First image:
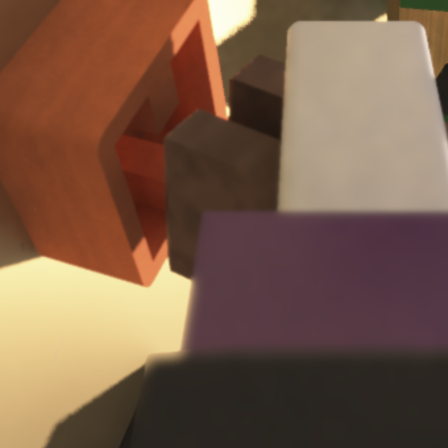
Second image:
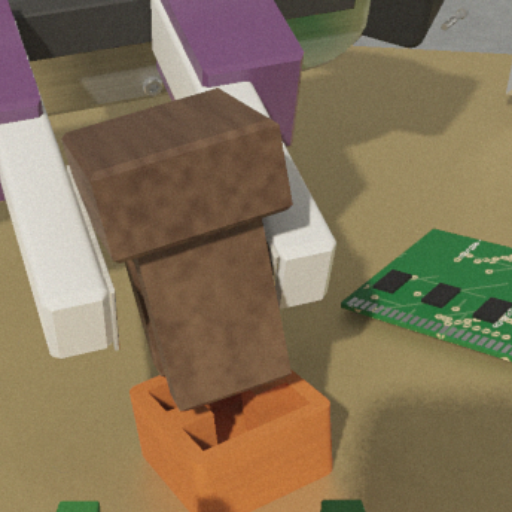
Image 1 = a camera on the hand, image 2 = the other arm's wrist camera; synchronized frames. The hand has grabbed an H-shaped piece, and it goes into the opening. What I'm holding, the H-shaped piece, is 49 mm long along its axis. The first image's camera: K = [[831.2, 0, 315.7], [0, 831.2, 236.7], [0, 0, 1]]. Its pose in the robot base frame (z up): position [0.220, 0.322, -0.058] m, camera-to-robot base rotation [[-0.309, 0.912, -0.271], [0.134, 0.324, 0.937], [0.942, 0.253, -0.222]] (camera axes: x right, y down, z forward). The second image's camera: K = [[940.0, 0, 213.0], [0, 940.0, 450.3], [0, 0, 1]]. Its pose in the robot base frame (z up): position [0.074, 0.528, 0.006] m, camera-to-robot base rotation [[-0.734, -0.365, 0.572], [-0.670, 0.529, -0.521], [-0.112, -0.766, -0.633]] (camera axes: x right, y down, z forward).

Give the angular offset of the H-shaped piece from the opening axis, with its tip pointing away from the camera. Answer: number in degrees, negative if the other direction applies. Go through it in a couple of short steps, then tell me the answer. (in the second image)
Tip at (220, 372)
30 mm back along its center line: (186, 229)
If it were straight, that would be at (202, 234)
The difference has a component of 7.6 px away from the camera
At about 2.53 px/mm, that's 7.6 / 2.53 = 3.0 mm
Its rear end leans asin(3.0 / 30) = 6° that way, so its tip points toward the camera
Answer: -6
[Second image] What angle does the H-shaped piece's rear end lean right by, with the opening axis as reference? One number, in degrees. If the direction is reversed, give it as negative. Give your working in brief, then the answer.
Tip at (220, 372)
30 mm back along its center line: (186, 229)
If it were straight, that would be at (202, 234)
The difference has a component of 15.5 px left
At about 5.59 px/mm, that's 15.5 / 5.59 = 2.8 mm
Its rear end leans asin(2.8 / 30) = 5° that way, so its tip points right
Answer: -5
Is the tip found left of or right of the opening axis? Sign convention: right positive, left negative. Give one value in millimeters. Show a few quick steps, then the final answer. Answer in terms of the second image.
Tip at (220, 372), opening at (226, 396)
Gap along the axis ≈ 5.4 mm
Pushed straight in, it lands at (223, 394)
Its miss has a component of 3.1 px left
Scale that way ≈ 4.98 px/mm
Offset = 3.1 / 4.98 = 0.6 mm
Answer: -0.6
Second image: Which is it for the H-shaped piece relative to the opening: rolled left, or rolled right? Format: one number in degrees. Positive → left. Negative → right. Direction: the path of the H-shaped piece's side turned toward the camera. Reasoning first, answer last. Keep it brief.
Across its tip, its midline runs from (172, 388) to (267, 356)
Matched to the opening, that would run from (176, 392) to (263, 352)
So it's rolled about 12° left
Answer: 12
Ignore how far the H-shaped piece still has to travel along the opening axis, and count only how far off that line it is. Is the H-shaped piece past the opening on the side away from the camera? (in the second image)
Yes
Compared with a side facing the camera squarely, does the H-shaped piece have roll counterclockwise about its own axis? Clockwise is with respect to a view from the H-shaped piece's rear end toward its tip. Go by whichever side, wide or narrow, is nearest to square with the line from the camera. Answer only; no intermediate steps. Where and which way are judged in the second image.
yes
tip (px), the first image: (207, 159)
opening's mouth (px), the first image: (175, 143)
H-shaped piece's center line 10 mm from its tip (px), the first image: (272, 186)
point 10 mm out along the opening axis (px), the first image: (242, 160)
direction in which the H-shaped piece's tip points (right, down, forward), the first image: [-0.89, -0.37, 0.26]
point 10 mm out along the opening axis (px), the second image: (221, 355)
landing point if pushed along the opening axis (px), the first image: (171, 150)
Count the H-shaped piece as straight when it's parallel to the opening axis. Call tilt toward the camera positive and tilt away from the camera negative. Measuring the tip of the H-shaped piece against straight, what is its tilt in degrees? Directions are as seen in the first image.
-3°
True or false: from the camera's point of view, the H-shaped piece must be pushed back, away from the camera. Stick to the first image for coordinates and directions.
True
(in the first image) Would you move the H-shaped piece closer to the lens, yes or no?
No
